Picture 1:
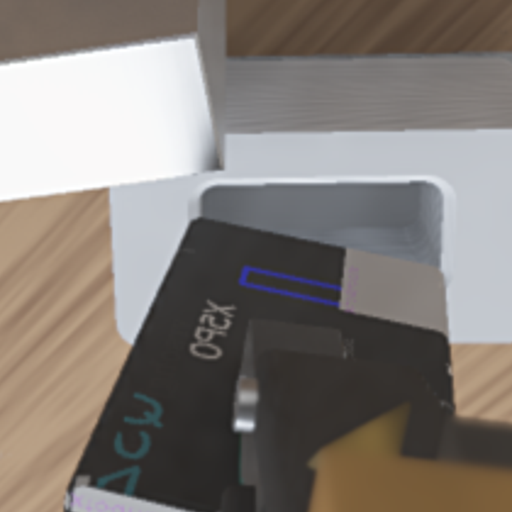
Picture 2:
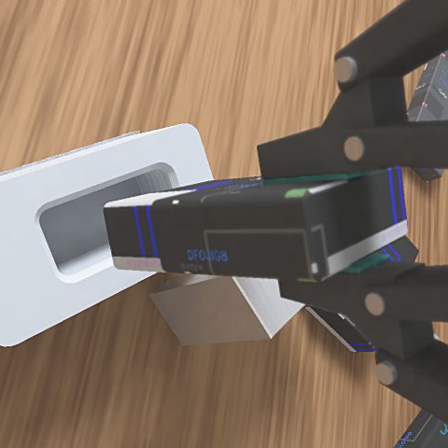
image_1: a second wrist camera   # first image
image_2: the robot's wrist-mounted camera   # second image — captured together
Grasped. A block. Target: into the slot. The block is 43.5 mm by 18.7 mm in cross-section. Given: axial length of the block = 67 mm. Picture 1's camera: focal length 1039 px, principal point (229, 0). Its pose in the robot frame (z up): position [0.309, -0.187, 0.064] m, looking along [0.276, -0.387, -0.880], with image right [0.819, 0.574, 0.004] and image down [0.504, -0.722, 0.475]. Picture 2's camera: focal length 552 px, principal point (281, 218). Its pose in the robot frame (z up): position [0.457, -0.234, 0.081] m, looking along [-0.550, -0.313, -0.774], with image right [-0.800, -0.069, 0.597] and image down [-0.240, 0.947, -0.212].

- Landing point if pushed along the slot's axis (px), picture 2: (133, 221)
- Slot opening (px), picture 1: (321, 239)
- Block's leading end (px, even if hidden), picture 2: (167, 221)
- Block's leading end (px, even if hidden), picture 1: (307, 289)
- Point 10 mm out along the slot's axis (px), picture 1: (326, 266)
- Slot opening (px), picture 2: (119, 219)
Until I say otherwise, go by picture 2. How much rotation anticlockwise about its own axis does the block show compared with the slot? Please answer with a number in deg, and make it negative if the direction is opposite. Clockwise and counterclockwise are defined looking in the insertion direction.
-9
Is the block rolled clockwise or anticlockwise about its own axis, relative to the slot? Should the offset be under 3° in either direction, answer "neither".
Clockwise
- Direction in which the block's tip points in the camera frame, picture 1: [0.16, -0.22, 0.96]
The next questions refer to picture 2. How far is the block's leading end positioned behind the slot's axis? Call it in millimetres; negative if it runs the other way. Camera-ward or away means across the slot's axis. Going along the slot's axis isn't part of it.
+4.9
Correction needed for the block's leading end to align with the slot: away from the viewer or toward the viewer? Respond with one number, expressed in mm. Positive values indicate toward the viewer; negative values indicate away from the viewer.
+4.9
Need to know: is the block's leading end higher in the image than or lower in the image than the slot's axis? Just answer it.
Lower
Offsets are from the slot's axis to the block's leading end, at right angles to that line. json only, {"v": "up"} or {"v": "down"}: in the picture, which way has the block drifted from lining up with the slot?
{"v": "down"}
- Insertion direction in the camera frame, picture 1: [0.00, -0.26, 0.97]
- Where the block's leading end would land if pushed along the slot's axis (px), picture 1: (298, 228)
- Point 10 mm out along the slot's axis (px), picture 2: (134, 219)
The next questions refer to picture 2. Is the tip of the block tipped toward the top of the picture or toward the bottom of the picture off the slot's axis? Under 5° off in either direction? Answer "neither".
neither
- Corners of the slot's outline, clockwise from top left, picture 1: (197, 189), (446, 185), (442, 289), (200, 293)
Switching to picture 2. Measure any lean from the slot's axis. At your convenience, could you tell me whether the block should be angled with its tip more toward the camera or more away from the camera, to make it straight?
Away
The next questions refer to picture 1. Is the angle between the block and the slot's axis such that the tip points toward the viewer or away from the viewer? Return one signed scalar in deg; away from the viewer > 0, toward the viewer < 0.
+4
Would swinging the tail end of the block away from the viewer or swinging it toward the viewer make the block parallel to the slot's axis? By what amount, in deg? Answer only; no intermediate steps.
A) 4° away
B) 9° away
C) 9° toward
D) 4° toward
A
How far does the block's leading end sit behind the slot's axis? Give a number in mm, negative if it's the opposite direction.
-3.0
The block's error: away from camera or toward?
Toward the camera.
